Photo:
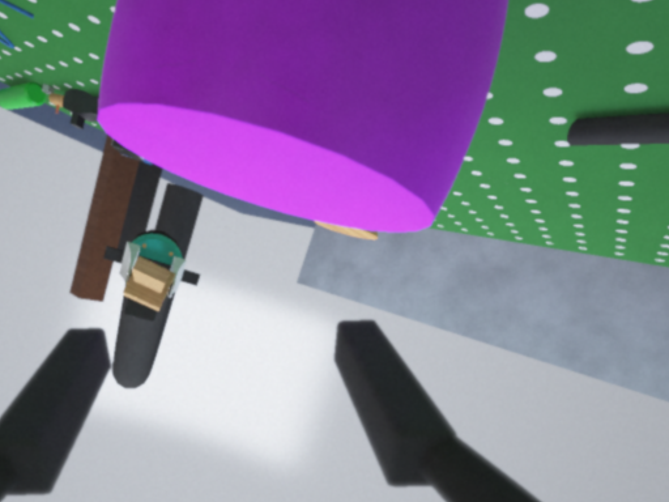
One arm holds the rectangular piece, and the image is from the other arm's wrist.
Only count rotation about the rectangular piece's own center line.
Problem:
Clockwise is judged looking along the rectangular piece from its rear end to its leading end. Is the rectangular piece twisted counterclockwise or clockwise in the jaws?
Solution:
counterclockwise

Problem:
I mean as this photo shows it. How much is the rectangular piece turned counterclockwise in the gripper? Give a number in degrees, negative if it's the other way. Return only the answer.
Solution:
-9.5
